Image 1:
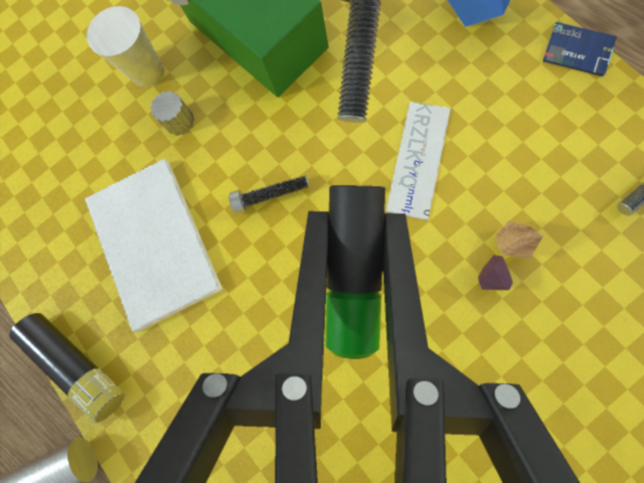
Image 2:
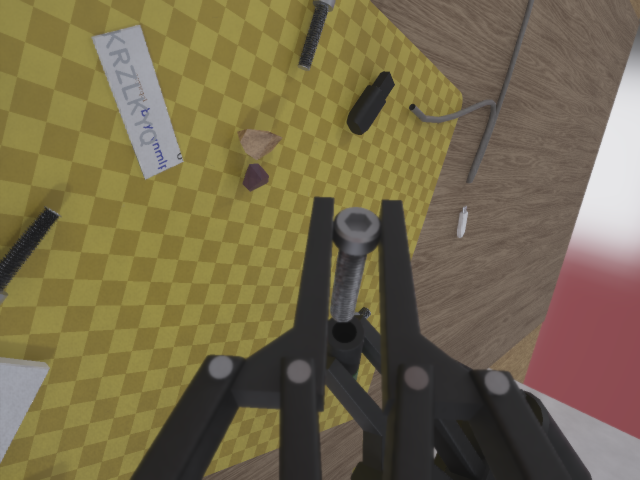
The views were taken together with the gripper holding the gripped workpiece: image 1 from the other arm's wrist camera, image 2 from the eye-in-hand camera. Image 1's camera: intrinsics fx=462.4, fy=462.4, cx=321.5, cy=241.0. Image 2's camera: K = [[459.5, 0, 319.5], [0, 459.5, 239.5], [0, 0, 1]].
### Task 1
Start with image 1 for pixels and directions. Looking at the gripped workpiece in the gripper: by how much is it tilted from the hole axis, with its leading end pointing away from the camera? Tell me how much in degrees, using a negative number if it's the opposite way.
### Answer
0.6
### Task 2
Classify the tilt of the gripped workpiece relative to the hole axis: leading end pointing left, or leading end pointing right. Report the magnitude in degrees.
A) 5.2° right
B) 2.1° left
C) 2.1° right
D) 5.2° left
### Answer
D
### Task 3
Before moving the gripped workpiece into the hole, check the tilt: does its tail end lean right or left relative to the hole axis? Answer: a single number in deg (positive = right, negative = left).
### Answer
5.2
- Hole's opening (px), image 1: (357, 186)
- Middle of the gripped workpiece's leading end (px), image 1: (351, 120)
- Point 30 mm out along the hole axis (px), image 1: (361, 66)
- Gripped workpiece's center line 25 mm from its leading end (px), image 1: (363, 19)
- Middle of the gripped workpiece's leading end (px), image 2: (341, 312)
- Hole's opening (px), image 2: (344, 331)
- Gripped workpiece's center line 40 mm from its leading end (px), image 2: (357, 228)
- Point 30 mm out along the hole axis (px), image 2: (348, 287)
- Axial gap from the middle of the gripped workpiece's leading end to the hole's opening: 0.0168 m
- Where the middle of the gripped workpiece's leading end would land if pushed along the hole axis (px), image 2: (339, 335)
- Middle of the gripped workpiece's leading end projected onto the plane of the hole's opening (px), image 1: (349, 186)
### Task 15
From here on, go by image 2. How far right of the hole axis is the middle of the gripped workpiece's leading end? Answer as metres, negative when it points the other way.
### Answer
-0.0015
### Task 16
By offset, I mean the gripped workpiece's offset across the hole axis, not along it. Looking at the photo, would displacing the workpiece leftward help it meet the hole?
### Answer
No
